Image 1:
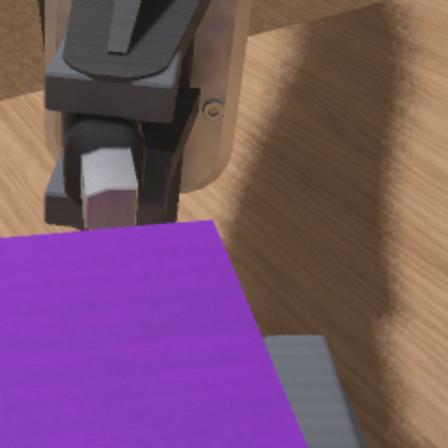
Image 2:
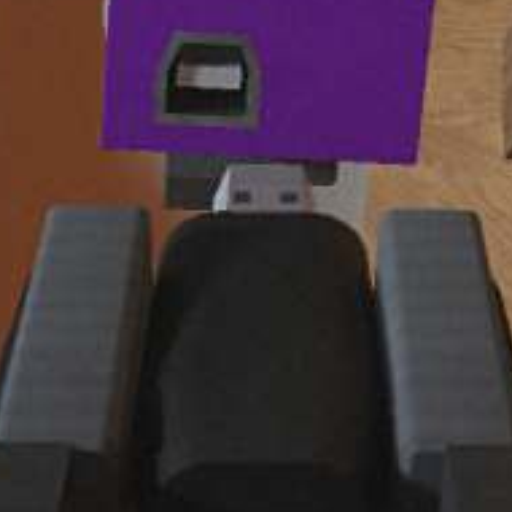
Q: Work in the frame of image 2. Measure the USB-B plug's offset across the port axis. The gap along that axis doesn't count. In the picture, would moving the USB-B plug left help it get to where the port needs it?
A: Yes

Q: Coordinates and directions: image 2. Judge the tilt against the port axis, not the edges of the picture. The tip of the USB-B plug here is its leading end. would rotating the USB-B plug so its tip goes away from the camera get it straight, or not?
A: yes

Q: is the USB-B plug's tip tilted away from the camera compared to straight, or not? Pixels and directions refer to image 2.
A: no

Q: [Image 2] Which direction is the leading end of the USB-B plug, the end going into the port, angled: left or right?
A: right

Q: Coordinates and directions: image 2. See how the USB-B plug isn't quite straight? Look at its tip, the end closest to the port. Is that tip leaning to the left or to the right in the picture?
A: Right

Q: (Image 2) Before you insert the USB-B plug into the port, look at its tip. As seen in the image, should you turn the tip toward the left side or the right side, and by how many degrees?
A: The left side, 2 degrees

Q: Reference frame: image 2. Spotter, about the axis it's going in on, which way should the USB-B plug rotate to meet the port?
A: Clockwise

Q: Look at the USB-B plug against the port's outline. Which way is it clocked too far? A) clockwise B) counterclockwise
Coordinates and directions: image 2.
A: B
